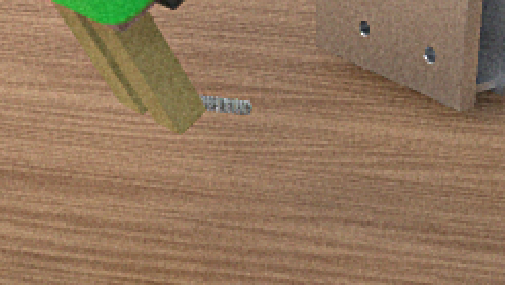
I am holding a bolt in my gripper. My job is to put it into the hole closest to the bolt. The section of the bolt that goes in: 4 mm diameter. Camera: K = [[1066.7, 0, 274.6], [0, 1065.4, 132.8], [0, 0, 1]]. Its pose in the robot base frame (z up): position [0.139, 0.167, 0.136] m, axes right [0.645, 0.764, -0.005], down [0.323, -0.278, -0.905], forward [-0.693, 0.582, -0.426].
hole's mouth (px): (429, 54)
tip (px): (248, 108)
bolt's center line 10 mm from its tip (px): (220, 105)
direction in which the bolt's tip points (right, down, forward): [0.72, 0.06, 0.70]
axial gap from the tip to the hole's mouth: 69.0 mm
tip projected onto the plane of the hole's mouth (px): (431, 53)
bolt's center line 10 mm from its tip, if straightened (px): (217, 117)

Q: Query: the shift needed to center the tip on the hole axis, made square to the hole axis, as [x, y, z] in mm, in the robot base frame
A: [-0.9, 0.1, -0.7]

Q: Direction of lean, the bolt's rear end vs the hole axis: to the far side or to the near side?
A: near side

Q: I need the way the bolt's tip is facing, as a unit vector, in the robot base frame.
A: [0.00, 0.93, -0.36]

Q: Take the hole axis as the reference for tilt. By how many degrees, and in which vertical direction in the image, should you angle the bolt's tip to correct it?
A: 16.6° up

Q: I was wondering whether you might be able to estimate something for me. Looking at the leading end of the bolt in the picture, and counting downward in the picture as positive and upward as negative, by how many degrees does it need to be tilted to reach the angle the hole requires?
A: -16.6°

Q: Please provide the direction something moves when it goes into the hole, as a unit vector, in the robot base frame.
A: [0.07, 1.00, 0.00]
